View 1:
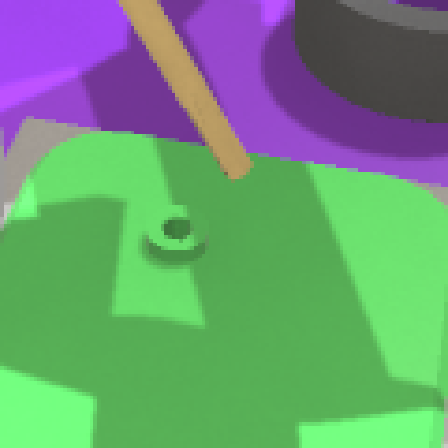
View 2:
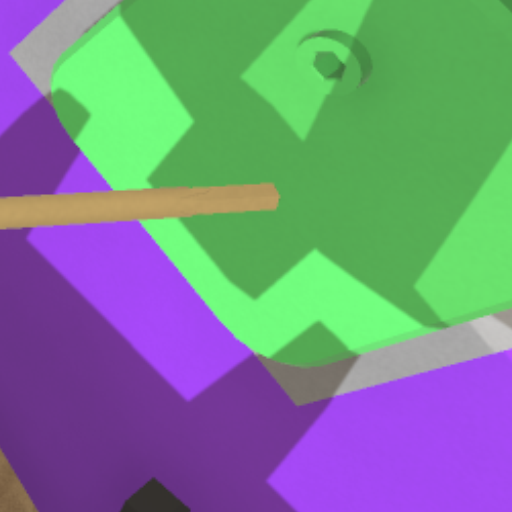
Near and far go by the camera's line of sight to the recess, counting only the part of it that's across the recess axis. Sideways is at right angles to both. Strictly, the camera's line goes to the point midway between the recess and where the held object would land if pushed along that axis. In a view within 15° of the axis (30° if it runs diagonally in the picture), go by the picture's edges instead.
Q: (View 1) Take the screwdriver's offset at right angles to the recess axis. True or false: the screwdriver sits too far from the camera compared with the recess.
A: False

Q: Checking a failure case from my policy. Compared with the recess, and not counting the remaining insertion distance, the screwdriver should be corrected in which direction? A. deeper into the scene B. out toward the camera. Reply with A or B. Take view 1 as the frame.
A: A

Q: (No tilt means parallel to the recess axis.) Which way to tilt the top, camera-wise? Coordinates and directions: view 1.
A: Toward the camera.

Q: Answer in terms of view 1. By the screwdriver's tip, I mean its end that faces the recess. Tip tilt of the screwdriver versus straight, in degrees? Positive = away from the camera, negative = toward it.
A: -3.7°

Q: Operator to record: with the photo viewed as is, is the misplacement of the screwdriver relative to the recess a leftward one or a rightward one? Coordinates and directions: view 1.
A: Rightward

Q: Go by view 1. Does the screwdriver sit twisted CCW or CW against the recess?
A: It sits twisted 13.0° CCW.

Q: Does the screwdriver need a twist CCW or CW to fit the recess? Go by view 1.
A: It needs a 13.0° twist CW.

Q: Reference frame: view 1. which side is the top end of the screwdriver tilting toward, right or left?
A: left

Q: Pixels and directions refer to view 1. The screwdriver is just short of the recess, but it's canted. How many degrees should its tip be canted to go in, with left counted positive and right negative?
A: +27.1°

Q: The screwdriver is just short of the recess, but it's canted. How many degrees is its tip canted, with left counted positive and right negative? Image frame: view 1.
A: -27.1°
